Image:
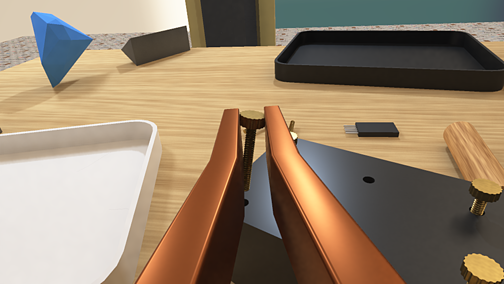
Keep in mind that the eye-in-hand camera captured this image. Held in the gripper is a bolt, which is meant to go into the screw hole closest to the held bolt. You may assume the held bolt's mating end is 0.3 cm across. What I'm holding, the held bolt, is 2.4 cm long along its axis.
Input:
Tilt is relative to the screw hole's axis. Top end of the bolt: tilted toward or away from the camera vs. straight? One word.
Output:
away
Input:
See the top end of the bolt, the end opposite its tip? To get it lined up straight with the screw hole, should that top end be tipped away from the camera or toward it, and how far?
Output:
Toward the camera, 5.3 degrees.
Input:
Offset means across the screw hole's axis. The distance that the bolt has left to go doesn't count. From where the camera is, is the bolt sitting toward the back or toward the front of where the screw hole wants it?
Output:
front
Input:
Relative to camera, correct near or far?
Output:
Far
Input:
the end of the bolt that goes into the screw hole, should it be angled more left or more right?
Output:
right
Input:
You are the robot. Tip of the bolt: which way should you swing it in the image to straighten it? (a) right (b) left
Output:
a
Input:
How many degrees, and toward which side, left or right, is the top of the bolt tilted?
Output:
10.0 degrees, right
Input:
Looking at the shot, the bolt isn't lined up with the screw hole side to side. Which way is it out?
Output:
Right
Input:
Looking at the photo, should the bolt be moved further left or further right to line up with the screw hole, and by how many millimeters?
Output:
Further left, 0.9 mm
